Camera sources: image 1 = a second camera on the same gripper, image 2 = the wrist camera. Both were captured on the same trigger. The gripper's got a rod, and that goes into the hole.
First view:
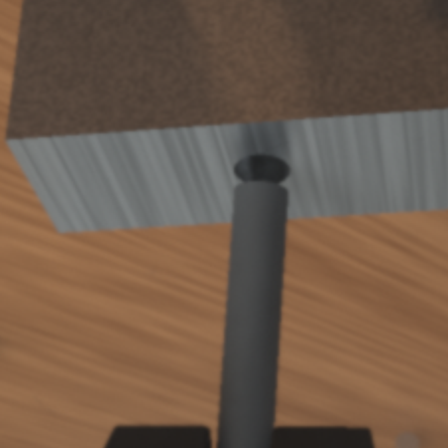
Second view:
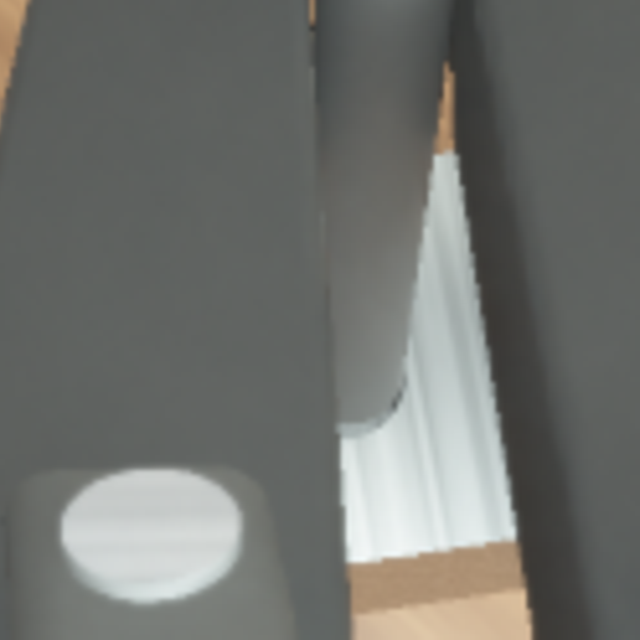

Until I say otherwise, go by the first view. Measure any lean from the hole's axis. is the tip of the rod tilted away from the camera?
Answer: no
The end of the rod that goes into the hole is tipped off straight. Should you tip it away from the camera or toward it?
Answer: away
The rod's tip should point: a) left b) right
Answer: a
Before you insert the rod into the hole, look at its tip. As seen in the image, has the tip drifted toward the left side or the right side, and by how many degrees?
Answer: The right side, 2 degrees
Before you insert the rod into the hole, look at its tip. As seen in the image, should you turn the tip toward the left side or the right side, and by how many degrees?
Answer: The left side, 2 degrees
